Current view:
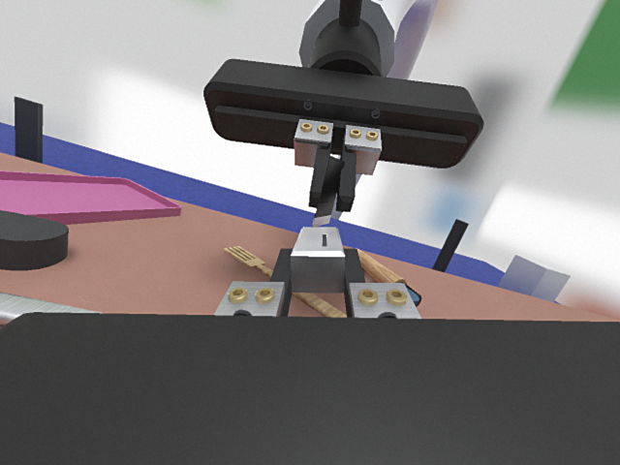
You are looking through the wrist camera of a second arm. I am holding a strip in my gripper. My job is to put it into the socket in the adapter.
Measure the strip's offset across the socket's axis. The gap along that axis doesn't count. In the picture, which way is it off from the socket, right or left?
left
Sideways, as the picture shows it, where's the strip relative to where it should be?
Too far left
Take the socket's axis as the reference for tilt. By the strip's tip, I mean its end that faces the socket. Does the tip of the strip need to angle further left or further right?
Further right
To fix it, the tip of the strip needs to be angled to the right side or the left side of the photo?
It needs to be angled to the right side.
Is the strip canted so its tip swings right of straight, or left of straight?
Left
